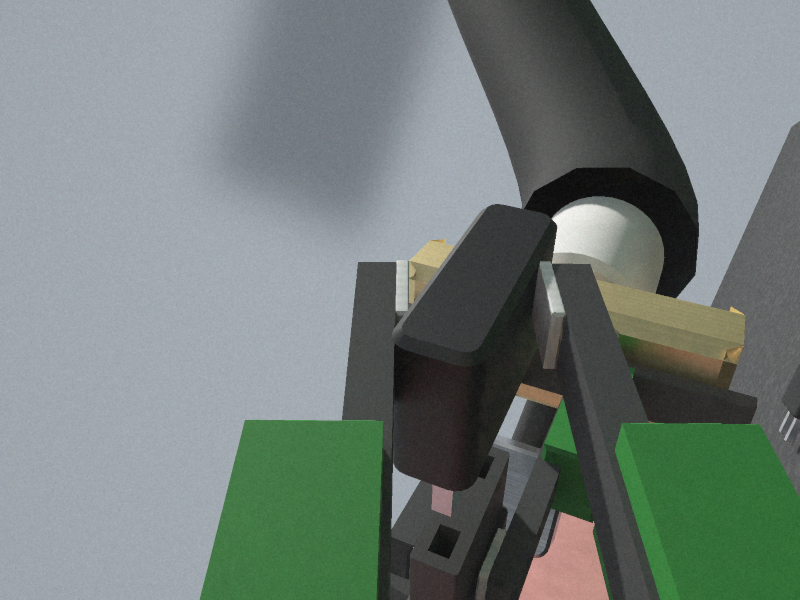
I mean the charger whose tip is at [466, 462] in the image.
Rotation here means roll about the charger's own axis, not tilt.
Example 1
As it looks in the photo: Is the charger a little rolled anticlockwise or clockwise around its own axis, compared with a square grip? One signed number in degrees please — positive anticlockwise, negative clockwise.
-24

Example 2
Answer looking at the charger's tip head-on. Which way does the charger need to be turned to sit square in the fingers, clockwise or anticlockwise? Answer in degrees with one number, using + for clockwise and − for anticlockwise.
24

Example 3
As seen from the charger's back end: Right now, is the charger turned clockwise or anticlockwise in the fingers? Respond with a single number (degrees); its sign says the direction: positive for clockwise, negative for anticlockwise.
24

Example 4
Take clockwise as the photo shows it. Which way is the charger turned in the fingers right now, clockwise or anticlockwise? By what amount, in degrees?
Clockwise, 24°
